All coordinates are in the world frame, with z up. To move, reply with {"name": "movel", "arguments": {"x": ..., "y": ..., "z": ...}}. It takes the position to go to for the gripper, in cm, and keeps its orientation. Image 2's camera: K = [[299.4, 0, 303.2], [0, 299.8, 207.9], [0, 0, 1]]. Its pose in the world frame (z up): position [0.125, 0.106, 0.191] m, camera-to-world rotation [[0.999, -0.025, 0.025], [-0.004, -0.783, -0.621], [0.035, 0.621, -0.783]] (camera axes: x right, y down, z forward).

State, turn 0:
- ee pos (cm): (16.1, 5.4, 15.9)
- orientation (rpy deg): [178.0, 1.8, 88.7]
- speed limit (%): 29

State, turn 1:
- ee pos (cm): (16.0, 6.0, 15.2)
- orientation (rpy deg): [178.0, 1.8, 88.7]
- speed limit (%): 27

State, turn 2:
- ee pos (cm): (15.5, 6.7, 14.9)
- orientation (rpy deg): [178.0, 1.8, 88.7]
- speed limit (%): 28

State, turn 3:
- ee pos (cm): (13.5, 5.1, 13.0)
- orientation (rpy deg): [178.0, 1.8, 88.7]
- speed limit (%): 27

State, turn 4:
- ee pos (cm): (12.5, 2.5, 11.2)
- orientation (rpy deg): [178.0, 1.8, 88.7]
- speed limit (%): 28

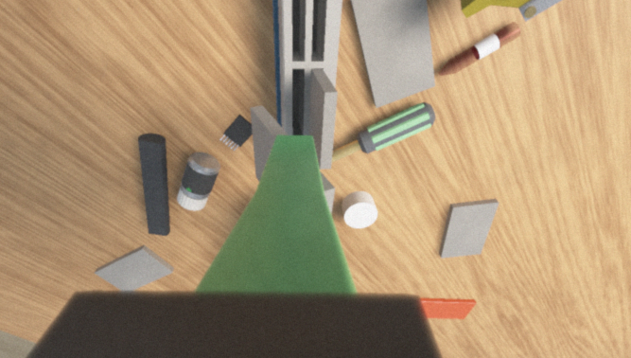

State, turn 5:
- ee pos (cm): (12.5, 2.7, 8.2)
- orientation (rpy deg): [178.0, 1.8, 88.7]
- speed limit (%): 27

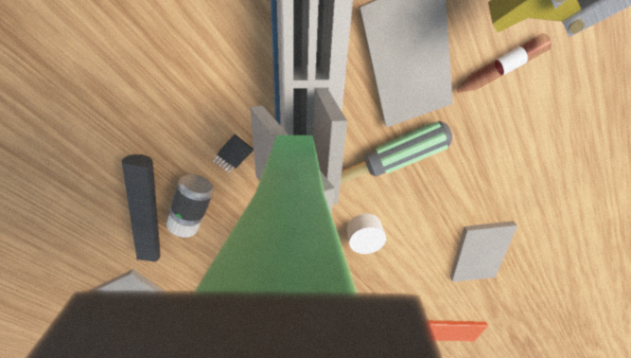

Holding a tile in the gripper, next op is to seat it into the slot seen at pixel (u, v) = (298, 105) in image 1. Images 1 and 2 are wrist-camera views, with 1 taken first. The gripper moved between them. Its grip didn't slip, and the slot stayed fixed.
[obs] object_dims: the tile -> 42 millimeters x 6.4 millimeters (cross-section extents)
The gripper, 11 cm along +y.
{"name": "movel", "arguments": {"x": 12.5, "y": 13.7, "z": 8.2}}
